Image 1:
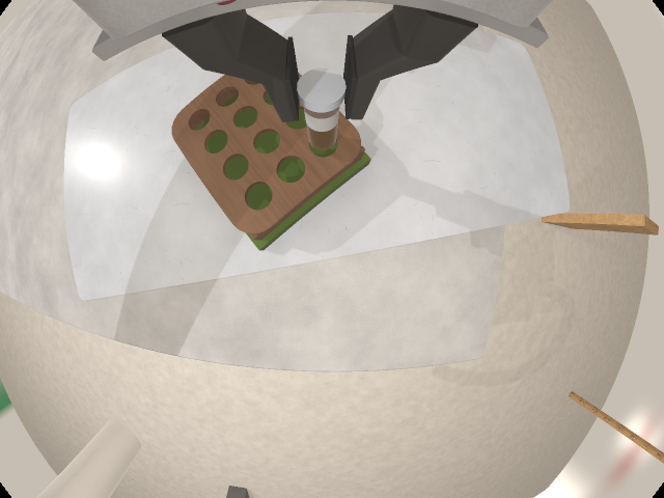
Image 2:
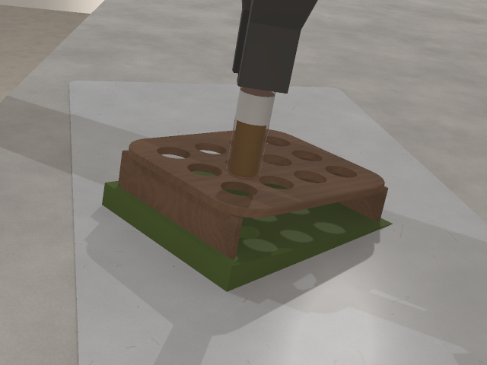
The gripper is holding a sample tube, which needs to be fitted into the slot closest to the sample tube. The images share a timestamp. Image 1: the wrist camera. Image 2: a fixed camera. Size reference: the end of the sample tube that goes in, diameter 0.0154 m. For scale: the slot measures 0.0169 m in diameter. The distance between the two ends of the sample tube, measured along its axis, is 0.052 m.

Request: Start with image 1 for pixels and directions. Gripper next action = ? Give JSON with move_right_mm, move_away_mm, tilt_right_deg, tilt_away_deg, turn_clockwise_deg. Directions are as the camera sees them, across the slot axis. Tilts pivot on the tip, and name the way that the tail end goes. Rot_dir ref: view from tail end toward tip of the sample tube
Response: {"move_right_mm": 0.3, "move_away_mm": -0.3, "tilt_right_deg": 0, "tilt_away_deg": 0, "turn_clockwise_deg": 0}
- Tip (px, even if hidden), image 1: (322, 138)
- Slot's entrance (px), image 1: (323, 143)
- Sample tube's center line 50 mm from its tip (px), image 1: (321, 88)
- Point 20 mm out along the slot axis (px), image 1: (322, 129)
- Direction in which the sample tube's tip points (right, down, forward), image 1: [-0.02, -0.02, 1.00]
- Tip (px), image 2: (242, 174)
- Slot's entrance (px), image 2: (239, 188)
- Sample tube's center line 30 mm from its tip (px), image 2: (254, 110)
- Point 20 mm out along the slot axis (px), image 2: (246, 146)
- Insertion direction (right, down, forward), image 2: [-0.17, 0.93, 0.34]
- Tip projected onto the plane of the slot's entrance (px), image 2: (239, 188)
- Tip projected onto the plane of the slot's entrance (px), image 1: (322, 143)

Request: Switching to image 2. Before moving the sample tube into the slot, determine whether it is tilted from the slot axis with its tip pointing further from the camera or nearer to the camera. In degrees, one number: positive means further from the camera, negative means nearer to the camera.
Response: 0

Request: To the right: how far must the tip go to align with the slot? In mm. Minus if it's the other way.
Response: 0
